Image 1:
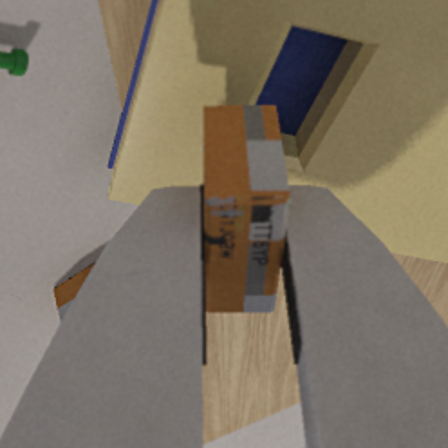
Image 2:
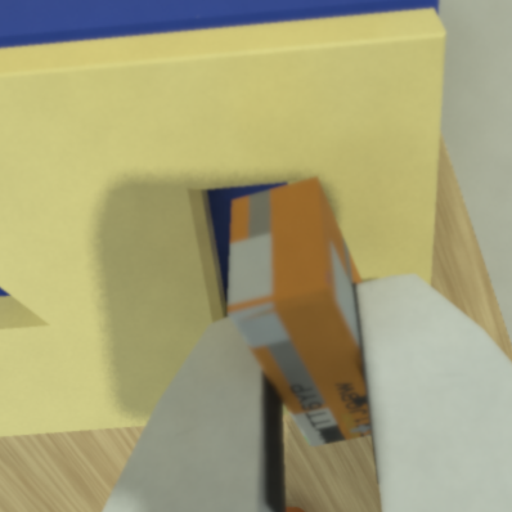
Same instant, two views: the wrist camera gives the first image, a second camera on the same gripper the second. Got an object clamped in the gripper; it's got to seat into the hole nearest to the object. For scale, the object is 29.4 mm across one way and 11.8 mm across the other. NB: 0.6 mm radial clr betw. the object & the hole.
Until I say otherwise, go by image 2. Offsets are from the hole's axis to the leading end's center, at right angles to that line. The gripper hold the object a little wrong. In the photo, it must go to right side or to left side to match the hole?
Left side
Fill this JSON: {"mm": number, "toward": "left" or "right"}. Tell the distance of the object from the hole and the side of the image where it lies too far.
{"mm": 8.3, "toward": "right"}
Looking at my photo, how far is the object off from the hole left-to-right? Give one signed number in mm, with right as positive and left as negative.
+8.3 mm
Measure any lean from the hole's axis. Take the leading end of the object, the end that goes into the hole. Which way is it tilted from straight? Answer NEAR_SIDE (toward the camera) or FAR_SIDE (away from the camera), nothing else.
NEAR_SIDE
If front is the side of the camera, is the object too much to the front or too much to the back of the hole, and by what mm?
Too much to the front, 9.6 mm.
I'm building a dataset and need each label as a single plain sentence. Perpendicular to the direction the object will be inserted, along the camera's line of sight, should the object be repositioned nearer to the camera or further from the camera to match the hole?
It should be repositioned further from the camera.
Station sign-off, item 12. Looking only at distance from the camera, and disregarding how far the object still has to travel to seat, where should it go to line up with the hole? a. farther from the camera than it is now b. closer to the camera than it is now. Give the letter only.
a
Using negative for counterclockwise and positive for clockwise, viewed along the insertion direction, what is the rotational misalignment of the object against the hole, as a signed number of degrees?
-15°
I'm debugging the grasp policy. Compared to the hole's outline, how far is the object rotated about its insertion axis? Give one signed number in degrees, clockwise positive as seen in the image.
-15°
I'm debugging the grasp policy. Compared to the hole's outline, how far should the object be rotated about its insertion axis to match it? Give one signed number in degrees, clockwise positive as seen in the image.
15°
